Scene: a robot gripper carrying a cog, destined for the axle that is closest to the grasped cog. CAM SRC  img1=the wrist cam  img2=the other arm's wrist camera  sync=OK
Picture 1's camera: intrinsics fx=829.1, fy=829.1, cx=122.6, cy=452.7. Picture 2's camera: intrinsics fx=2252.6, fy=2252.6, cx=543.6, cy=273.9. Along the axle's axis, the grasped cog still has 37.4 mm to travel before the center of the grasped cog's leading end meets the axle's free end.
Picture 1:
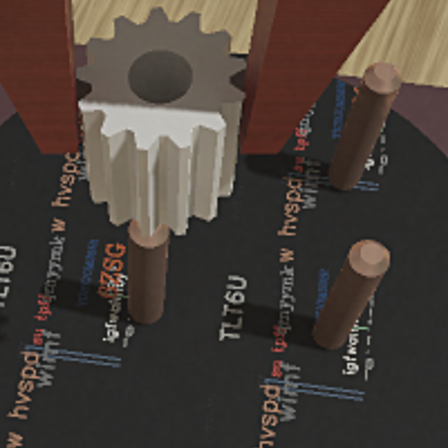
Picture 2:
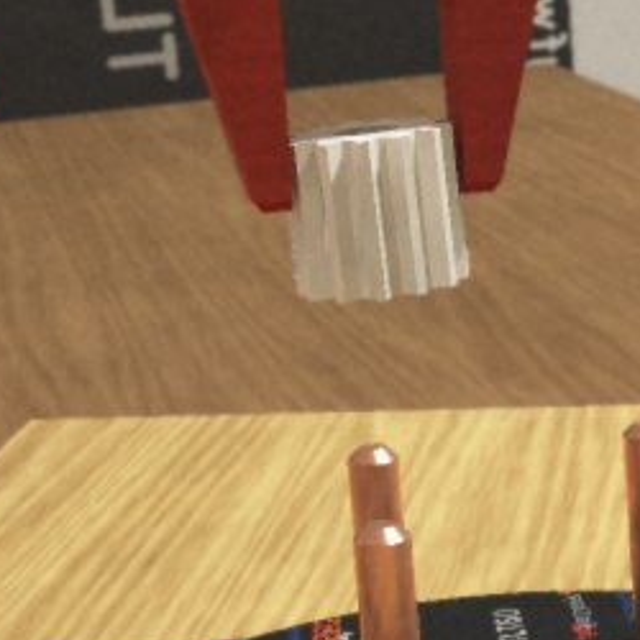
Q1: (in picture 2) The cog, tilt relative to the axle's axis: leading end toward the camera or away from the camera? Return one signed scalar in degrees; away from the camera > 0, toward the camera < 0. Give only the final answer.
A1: 0.8

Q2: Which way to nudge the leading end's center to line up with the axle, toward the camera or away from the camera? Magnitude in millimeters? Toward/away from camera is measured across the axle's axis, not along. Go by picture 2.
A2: Away, 14.4 mm

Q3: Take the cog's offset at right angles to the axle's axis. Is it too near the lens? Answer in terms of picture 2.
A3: Yes

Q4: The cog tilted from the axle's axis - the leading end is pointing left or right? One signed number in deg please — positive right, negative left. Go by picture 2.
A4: 2.0

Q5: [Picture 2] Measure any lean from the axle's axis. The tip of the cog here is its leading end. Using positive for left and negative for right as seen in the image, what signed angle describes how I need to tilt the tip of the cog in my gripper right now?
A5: 2.0°
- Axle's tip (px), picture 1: (149, 224)
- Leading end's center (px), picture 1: (160, 172)
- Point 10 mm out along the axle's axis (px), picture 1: (150, 195)
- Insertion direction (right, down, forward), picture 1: [0.01, 0.30, 0.95]
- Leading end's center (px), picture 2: (383, 283)
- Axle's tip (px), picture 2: (380, 524)
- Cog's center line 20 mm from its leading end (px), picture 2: (366, 136)
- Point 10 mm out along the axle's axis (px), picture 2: (375, 456)
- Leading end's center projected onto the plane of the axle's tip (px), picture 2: (406, 551)
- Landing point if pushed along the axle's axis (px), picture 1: (154, 288)
